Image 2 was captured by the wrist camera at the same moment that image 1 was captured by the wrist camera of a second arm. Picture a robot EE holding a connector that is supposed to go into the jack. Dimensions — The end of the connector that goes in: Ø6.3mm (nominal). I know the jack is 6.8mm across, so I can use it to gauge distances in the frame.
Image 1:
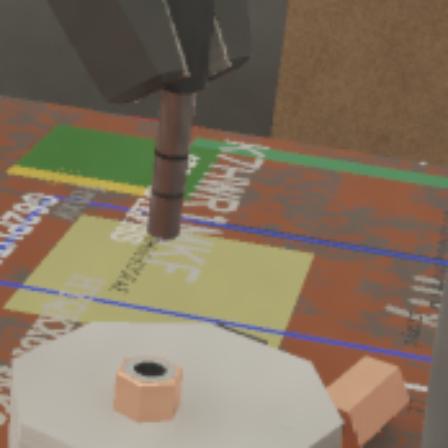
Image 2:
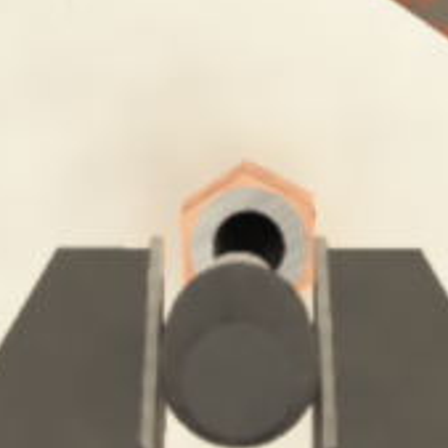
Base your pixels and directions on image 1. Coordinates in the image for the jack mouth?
[150, 369]
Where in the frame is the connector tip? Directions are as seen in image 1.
[162, 236]
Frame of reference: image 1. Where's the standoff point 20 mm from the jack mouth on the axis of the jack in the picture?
[158, 277]
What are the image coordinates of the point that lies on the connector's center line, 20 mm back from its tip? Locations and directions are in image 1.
[173, 136]
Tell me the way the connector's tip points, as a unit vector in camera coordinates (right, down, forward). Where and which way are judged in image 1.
[-0.11, 0.83, 0.55]
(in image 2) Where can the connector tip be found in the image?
[238, 293]
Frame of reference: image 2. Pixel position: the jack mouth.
[248, 247]
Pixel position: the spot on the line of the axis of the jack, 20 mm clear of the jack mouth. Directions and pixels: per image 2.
[242, 278]
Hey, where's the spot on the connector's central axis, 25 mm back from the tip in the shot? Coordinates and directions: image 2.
[238, 329]
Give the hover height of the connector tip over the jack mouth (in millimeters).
29
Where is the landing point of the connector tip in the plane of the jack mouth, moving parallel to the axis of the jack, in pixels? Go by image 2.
[247, 246]
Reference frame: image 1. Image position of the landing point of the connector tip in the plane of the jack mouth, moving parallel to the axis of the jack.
[150, 369]
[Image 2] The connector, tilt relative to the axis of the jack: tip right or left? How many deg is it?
2 degrees left
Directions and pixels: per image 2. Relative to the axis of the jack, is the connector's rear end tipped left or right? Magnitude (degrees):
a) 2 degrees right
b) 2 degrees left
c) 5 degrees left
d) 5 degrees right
a
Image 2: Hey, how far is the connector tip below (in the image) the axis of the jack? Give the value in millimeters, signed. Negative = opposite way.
0
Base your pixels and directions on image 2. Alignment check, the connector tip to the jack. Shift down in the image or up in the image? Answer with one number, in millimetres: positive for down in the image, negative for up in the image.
0
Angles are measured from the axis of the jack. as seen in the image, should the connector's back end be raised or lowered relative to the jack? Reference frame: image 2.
it should be lowered.
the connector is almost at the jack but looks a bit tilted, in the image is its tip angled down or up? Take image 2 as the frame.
its tip is angled down.
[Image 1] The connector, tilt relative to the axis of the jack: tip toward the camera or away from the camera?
Away
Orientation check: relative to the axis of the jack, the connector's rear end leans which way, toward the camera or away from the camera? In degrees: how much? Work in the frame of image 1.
3 degrees toward
